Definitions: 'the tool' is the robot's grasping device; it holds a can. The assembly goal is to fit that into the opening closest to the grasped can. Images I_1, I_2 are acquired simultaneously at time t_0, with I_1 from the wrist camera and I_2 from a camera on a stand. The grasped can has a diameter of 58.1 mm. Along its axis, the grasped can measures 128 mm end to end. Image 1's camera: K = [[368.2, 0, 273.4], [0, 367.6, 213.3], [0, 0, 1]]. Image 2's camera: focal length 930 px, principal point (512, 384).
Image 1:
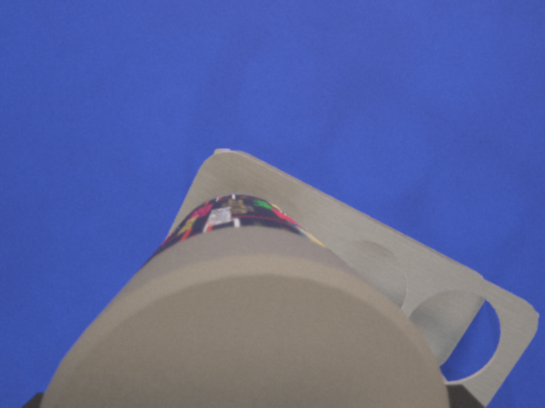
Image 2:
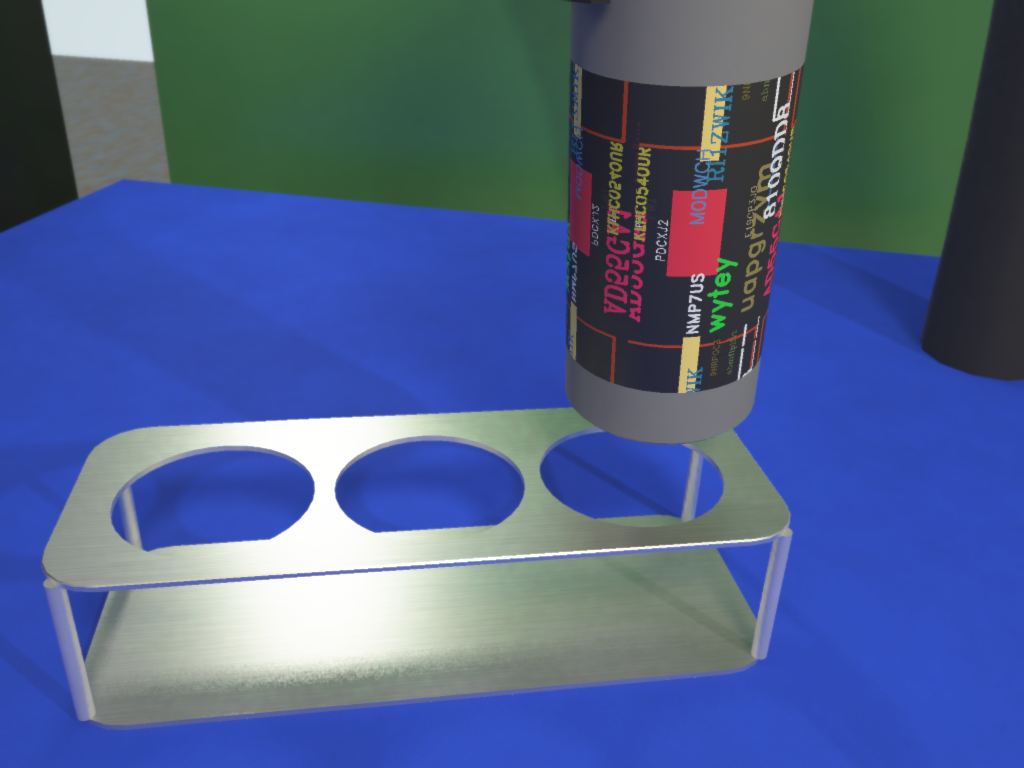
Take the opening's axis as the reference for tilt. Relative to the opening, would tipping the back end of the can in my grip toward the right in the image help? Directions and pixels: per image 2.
Yes
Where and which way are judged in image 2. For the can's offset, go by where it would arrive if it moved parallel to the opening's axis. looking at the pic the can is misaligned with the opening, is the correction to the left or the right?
to the left
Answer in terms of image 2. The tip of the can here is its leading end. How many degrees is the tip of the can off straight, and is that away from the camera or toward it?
6°, away from the camera
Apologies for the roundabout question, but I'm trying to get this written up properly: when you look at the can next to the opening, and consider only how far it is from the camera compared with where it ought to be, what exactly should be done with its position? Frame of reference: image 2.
Move it closer to the camera
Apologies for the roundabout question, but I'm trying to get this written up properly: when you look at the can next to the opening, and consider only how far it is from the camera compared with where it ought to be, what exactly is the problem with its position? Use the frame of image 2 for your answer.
It's too far from the camera
